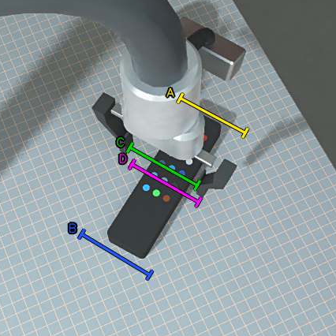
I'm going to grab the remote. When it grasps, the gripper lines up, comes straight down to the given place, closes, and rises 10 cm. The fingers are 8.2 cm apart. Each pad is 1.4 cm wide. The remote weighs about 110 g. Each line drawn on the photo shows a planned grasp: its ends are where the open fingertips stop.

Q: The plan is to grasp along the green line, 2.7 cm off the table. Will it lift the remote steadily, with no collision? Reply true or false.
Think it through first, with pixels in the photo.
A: Open fingertips: (129, 147) and (197, 185)
Way in: clear.
Between the pads: nothing. They close 0.9 cm short of it.
Answer: false
